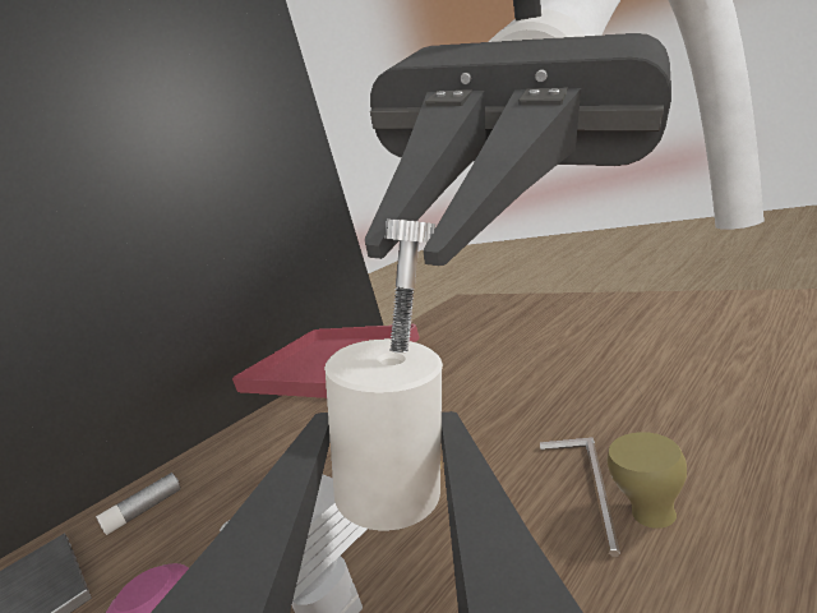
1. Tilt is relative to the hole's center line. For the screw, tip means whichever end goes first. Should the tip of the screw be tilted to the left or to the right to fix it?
The tip should be tilted to the right.
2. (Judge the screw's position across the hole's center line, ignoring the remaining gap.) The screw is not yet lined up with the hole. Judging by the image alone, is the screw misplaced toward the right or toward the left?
Toward the right
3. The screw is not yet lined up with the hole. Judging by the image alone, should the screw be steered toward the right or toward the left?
Toward the left
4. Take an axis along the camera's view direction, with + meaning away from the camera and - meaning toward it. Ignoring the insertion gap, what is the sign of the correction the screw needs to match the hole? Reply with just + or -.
+
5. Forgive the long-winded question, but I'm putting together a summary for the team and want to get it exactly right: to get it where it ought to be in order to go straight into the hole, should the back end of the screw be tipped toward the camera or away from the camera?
Toward
